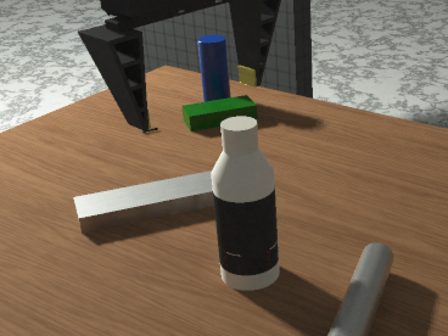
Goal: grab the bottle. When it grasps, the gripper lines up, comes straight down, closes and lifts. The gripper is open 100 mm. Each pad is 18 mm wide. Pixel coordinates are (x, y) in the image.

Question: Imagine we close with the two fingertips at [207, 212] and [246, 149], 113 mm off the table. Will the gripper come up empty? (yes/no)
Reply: yes
